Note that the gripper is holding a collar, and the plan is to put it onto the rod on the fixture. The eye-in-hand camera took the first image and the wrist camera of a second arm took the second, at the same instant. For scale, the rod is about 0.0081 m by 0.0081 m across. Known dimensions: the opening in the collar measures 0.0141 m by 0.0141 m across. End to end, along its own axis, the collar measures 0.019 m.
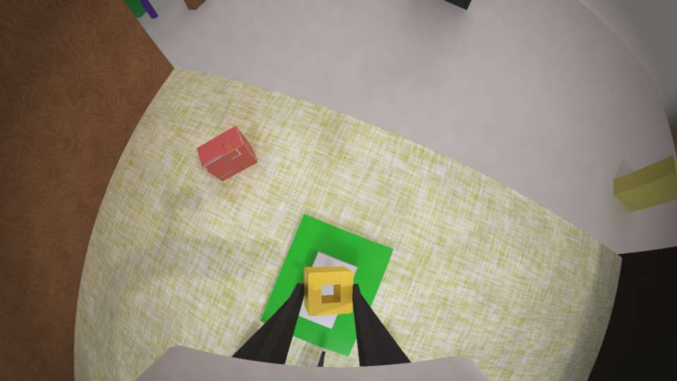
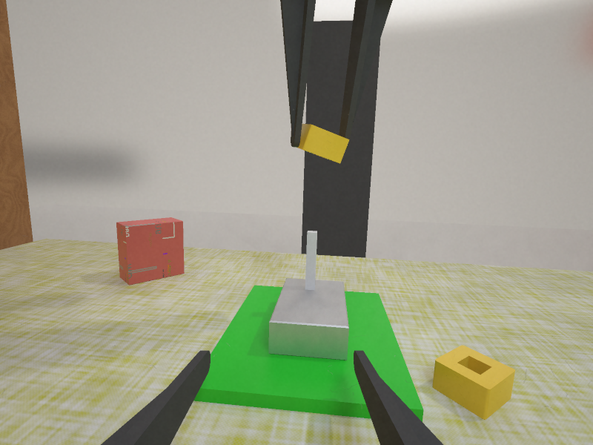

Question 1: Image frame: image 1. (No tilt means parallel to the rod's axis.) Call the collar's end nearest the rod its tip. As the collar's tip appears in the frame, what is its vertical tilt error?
Tip tilted up
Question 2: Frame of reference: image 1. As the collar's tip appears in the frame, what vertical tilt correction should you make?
Tip tilted down
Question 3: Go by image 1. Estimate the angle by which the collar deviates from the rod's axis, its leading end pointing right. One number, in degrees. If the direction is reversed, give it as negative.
-16.6
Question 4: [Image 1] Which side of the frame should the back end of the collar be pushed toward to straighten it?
Left
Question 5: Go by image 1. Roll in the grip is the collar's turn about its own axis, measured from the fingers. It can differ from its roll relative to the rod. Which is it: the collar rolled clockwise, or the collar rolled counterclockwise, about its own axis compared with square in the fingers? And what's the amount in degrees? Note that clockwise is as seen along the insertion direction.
1.2° clockwise
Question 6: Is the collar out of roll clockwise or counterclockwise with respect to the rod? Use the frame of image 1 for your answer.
counterclockwise
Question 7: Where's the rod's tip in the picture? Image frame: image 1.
(327, 280)
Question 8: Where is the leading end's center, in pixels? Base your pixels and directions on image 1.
(324, 286)
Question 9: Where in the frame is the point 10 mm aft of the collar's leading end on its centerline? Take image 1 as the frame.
(328, 290)
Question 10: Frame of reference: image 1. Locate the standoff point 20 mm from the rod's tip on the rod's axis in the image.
(326, 282)
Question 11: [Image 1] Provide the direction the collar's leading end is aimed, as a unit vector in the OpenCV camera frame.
[-0.29, 0.10, 0.95]
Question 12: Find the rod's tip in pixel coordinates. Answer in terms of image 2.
(312, 231)
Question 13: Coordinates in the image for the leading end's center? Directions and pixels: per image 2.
(315, 154)
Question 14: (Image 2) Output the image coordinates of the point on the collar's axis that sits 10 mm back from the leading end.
(319, 142)
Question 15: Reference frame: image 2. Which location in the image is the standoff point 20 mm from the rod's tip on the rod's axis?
(313, 207)
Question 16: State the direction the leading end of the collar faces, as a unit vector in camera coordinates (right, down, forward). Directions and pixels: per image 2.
[-0.34, 0.92, 0.21]
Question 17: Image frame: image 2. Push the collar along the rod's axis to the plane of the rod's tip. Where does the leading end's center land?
(312, 231)
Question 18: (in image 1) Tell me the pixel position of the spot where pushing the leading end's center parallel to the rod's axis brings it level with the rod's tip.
(328, 278)
